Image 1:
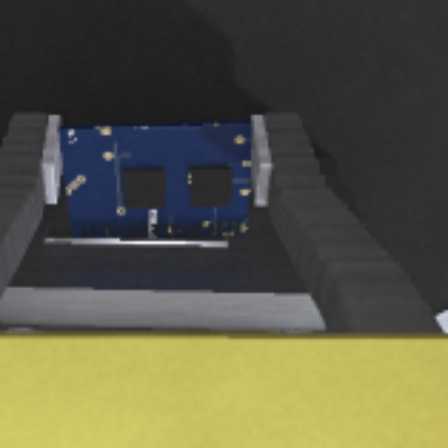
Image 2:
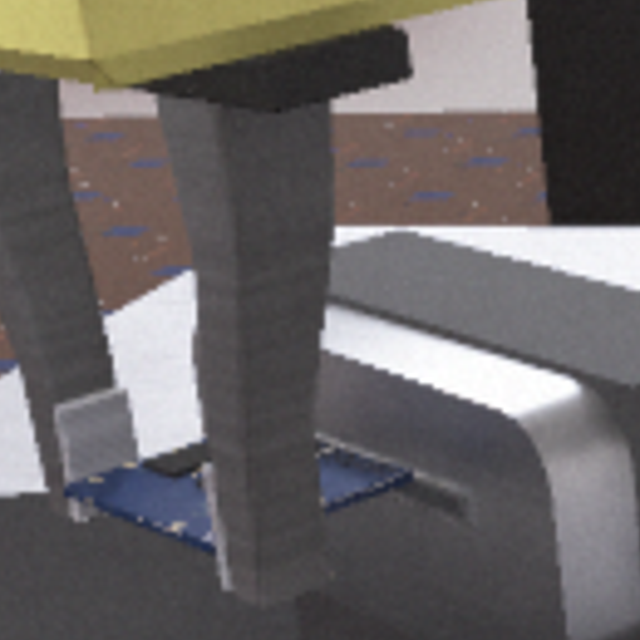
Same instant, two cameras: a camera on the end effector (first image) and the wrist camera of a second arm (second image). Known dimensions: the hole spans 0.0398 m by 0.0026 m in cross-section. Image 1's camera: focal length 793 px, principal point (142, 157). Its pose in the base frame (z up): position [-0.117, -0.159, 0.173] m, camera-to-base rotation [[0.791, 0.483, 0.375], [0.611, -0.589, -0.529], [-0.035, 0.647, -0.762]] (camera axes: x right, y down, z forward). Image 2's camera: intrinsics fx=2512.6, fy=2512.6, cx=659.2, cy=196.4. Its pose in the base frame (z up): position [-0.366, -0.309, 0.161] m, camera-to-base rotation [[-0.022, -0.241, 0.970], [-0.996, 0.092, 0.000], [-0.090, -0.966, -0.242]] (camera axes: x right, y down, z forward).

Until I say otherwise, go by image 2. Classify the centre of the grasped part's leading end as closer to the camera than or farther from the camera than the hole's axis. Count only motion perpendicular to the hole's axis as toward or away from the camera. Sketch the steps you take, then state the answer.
Image 2: leading end at (331, 450), hole at (378, 476)
Image 1: leading end at (159, 234), hole at (136, 233)
Let g be the gap along the axis, d the offset away from image 2's camera, and s the offset downward in image 2
s ≈ -5.4 mm
In image 2 it looks 4.9 mm out along the axis: 0.88 g + 0.48 d = 4.9
In image 1 it looks 5.2 mm across the axis (right is positive): 0.95 d - 0.33 s = 5.2
Solving: g = 3.6 mm, d = 3.6 mm
=> farther

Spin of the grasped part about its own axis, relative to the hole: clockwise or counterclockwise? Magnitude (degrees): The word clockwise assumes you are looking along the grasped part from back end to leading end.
counterclockwise, 2 deg

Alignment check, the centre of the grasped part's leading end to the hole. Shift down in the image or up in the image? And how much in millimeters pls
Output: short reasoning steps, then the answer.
Leading end at (331, 450), hole at (378, 476)
Gap along the axis ≈ 3.7 mm
Pushed straight in, it lands at (354, 442)
Its miss has a component of 39.4 px up in the image
Scale that way ≈ 7.29 px/mm
Offset = 39.4 / 7.29 = 5.4 mm
=> down, 5.4 mm
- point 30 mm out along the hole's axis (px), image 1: (135, 131)
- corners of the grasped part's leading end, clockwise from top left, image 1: (73, 234), (245, 229), (246, 235), (73, 239)
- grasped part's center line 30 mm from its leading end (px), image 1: (155, 128)
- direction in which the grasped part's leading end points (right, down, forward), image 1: [0.04, 0.76, 0.65]
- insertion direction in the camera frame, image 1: [0.00, 0.76, 0.65]
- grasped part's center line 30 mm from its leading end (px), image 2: (140, 517)
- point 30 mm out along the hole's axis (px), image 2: (184, 542)
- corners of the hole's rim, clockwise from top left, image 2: (301, 437), (460, 500), (462, 518), (304, 454)
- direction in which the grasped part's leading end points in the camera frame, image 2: [0.75, -0.23, 0.63]
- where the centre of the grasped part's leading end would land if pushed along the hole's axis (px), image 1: (159, 246)

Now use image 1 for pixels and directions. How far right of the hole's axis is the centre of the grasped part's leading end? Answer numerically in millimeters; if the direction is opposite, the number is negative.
5.2

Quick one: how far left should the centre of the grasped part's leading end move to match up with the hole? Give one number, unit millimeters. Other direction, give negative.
5.2

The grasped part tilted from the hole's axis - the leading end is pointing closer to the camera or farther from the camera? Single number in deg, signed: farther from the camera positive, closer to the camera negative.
0
